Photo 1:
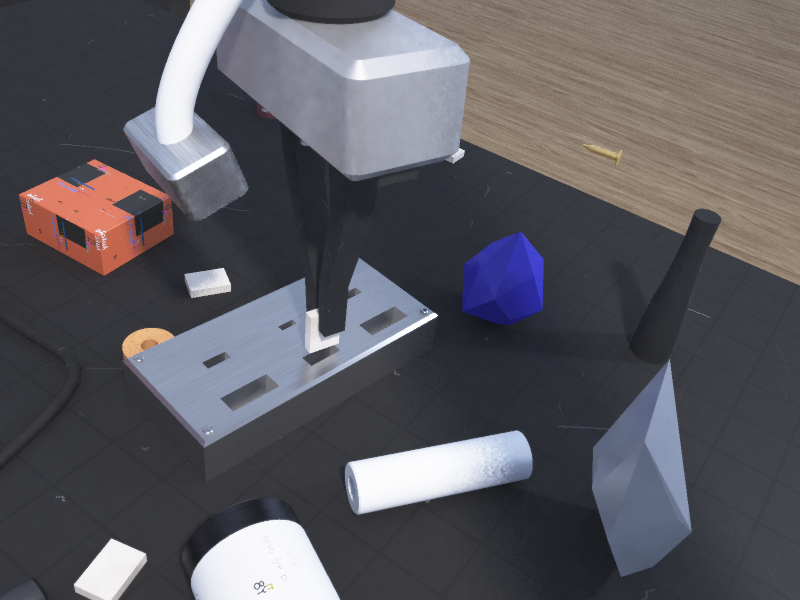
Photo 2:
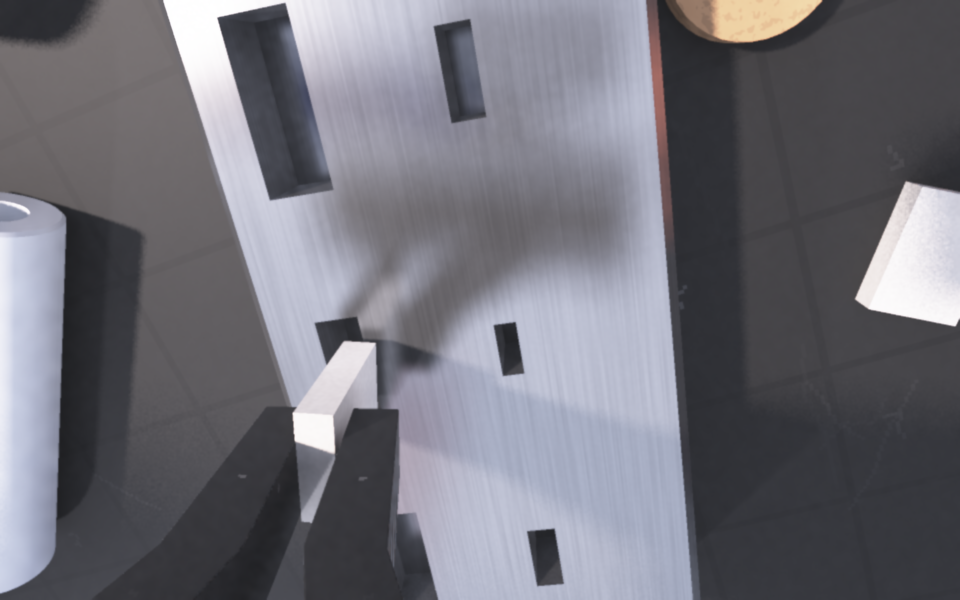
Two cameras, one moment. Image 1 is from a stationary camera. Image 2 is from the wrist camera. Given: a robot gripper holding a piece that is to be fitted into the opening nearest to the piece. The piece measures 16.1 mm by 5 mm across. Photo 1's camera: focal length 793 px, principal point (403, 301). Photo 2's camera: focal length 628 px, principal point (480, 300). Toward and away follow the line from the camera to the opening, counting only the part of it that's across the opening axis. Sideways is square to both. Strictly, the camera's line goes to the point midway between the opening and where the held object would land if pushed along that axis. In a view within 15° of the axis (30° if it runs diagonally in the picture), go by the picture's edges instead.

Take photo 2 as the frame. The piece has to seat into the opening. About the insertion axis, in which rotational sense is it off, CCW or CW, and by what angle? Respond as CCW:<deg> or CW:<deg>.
CW:12
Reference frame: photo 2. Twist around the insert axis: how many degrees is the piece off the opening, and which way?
12°, clockwise
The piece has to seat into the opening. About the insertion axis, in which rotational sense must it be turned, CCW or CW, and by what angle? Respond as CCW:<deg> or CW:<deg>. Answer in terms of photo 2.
CCW:12
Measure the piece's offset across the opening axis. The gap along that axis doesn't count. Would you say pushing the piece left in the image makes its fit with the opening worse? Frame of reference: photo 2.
No
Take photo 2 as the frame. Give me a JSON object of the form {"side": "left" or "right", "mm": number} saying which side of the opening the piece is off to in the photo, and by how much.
{"side": "right", "mm": 3.1}
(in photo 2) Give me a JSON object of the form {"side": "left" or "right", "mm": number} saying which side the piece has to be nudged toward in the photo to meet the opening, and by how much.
{"side": "left", "mm": 3.1}
